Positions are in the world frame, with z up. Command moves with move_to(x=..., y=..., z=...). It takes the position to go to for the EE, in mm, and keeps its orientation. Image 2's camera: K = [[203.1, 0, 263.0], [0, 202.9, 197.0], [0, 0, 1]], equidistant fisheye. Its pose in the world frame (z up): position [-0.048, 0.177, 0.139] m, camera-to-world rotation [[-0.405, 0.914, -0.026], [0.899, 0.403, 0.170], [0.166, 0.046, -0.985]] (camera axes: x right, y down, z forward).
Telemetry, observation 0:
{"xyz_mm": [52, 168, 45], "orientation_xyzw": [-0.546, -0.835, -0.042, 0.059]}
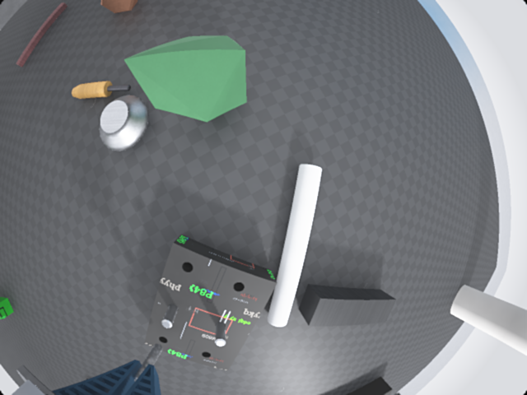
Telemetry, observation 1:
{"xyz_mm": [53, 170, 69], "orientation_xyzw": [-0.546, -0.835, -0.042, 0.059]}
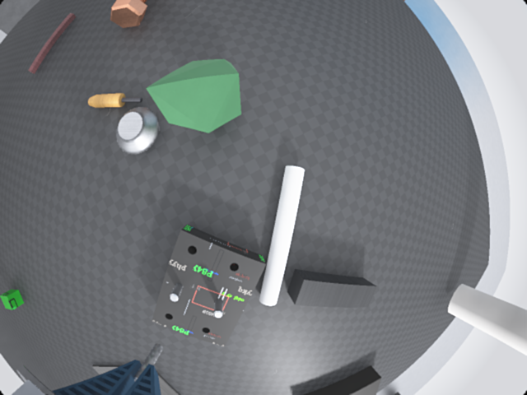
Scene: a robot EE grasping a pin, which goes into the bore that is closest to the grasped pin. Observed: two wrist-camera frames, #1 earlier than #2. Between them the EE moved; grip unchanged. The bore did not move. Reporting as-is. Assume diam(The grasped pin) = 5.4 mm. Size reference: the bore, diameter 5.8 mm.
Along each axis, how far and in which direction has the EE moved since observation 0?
[1, 2, 24]
